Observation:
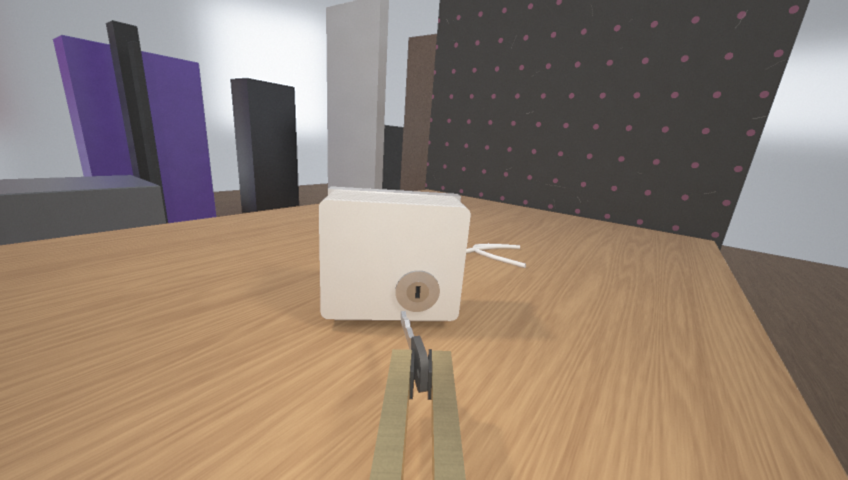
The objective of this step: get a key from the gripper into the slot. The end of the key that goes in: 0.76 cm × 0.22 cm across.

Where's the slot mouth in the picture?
[417, 292]
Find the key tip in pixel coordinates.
[402, 312]
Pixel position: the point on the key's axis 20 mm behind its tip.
[410, 336]
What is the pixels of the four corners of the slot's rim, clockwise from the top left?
[415, 285], [420, 285], [419, 298], [414, 298]
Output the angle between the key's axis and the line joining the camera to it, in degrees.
34
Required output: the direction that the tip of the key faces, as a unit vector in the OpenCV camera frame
[-0.24, -0.34, 0.91]
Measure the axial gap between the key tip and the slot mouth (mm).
23.9
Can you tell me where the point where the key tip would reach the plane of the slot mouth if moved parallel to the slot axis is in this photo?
[400, 292]
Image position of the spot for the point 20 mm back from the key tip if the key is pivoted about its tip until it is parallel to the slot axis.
[404, 334]
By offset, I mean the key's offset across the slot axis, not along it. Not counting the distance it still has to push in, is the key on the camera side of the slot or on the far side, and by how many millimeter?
On the camera side, 1.4 mm.
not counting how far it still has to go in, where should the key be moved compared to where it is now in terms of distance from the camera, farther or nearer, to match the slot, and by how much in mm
farther, 1.4 mm
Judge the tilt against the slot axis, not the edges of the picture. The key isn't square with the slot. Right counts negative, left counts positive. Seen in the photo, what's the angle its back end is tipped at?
-8°
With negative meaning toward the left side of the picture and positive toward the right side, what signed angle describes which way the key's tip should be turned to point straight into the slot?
+8°
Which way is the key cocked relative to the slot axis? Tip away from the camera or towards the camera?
towards
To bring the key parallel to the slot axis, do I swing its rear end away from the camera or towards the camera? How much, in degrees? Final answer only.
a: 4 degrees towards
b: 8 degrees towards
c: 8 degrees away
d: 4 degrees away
a
